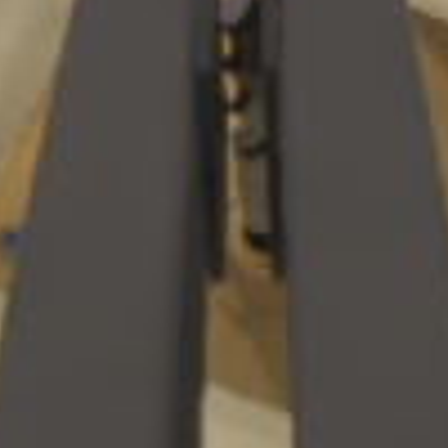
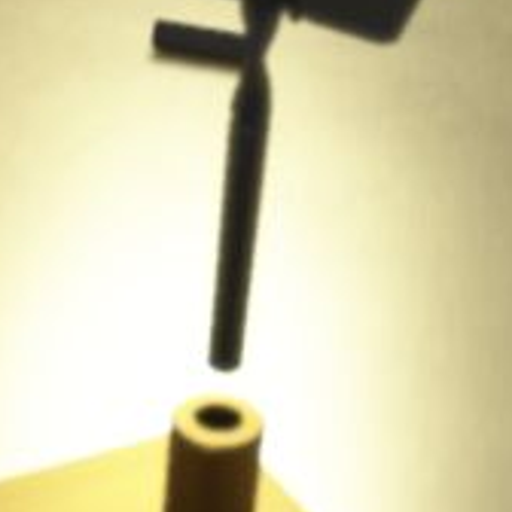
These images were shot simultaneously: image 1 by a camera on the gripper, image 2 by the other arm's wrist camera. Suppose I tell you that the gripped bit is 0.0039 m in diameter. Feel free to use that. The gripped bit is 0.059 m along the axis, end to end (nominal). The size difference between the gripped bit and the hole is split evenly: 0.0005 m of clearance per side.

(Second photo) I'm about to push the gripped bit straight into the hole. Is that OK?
Yes. It's lined up and straight, so slide it straight in.
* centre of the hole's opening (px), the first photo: (265, 231)
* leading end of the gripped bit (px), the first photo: (262, 215)
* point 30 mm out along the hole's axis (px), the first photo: (256, 151)
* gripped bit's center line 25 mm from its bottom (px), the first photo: (253, 145)
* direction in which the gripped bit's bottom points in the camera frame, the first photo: [-0.03, 0.44, 0.90]
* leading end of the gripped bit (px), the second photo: (224, 366)
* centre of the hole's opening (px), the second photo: (218, 417)
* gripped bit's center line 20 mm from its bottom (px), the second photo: (242, 185)
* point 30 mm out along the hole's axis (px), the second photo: (246, 147)
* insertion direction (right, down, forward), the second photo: [-0.11, 0.88, 0.46]
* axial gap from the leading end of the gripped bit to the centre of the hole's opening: 6.3 mm
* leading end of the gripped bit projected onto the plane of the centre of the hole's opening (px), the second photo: (218, 418)
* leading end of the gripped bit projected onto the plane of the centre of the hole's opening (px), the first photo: (263, 230)
